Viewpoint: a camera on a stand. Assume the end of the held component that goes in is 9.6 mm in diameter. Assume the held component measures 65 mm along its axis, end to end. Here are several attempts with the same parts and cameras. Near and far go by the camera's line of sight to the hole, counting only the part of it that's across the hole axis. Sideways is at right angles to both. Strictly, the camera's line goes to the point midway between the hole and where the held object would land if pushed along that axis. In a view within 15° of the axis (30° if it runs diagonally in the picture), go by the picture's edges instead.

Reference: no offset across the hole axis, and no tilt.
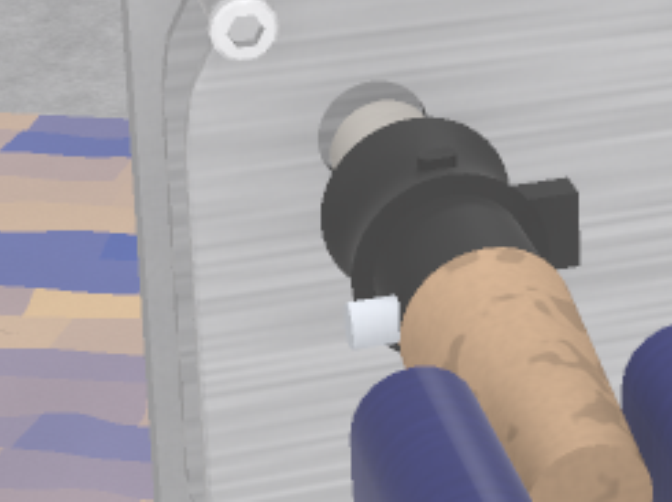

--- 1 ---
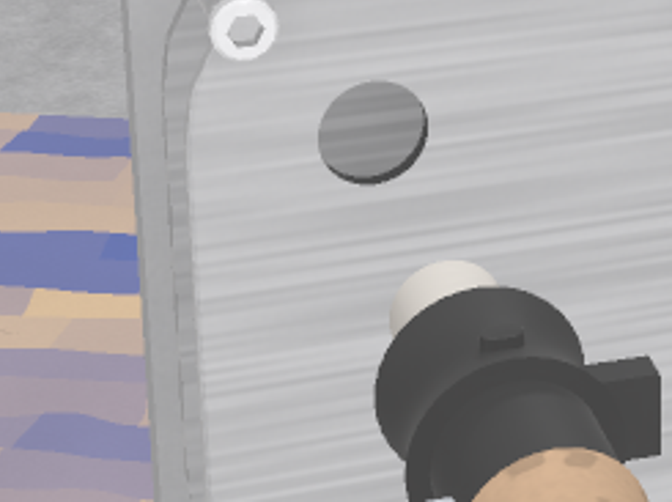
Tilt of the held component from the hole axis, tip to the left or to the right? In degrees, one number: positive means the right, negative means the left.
2

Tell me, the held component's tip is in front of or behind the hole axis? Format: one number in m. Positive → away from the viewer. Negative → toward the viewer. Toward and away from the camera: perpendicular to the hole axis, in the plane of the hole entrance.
0.003

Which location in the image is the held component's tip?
(445, 311)

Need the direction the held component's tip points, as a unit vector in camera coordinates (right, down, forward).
[-0.33, -0.27, 0.91]

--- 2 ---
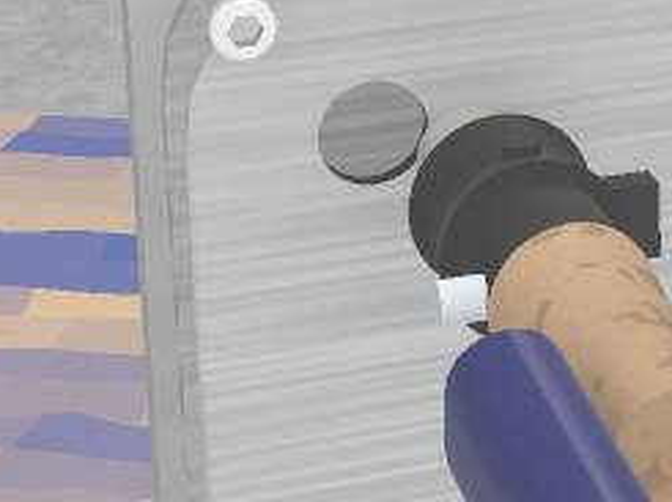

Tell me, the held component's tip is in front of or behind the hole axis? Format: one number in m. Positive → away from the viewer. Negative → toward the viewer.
0.007

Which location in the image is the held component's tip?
(466, 153)

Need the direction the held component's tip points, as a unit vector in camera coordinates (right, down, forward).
[-0.34, -0.22, 0.91]

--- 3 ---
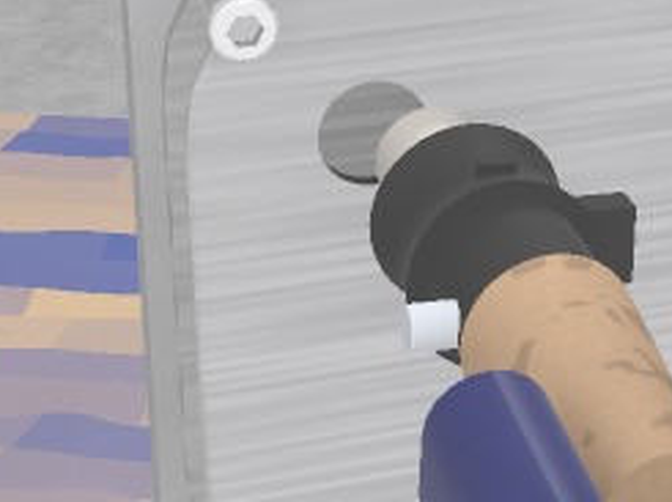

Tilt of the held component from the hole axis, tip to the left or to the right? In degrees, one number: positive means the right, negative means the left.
-1

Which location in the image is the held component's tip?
(426, 155)

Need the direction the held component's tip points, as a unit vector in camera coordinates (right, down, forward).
[-0.38, -0.27, 0.88]

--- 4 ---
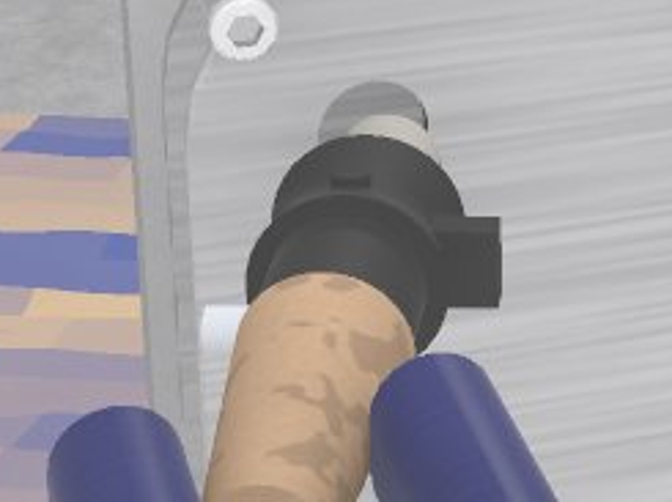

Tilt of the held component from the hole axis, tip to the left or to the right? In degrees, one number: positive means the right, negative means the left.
18

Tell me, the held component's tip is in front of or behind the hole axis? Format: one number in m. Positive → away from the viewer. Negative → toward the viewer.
0.002

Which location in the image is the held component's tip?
(389, 161)

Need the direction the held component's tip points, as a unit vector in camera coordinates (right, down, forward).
[-0.01, -0.29, 0.96]

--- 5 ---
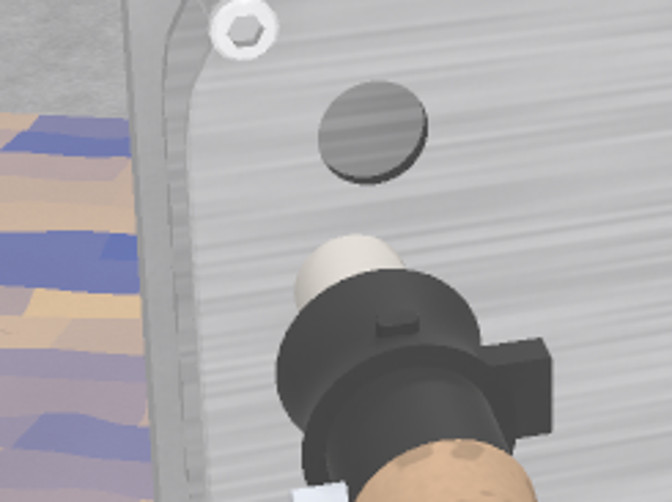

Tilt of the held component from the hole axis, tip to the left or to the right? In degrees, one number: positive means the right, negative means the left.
3

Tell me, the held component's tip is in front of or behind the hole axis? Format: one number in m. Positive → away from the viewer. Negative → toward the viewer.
0.001

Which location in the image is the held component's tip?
(349, 283)

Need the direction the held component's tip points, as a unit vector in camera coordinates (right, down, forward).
[-0.33, -0.33, 0.89]

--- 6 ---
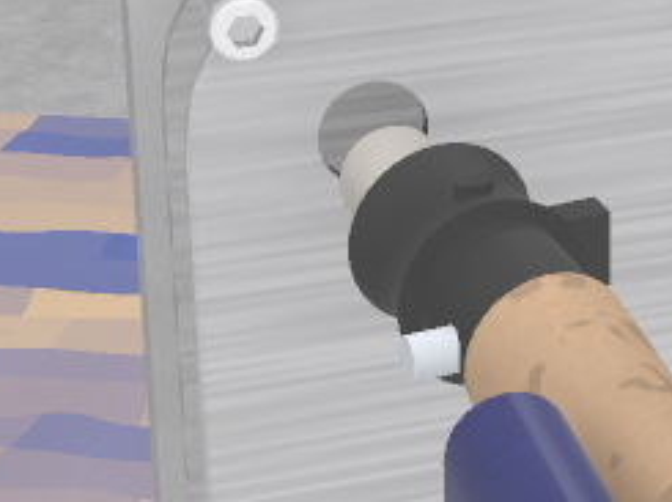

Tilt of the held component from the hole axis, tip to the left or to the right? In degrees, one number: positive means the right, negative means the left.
-6

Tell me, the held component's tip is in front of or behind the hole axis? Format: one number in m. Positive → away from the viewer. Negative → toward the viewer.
0.001

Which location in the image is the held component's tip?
(388, 172)

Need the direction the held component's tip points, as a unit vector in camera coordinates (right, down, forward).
[-0.47, -0.28, 0.84]

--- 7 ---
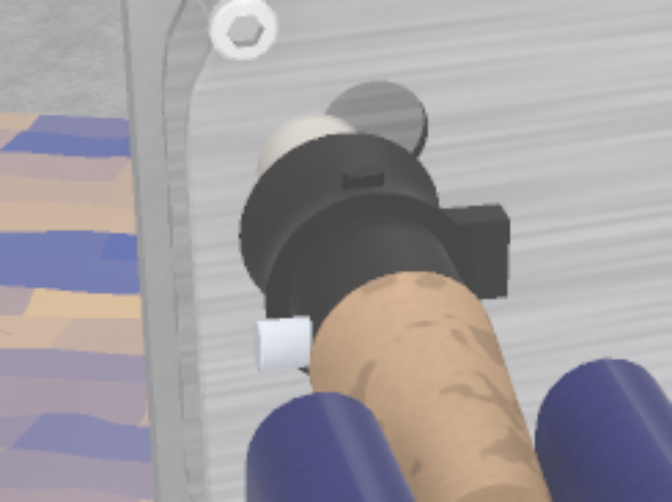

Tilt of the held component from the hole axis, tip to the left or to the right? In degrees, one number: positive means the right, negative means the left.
1

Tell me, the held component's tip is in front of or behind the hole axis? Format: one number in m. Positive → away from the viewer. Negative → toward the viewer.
-0.006

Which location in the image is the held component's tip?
(310, 162)

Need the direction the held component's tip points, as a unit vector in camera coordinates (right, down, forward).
[-0.35, -0.29, 0.89]
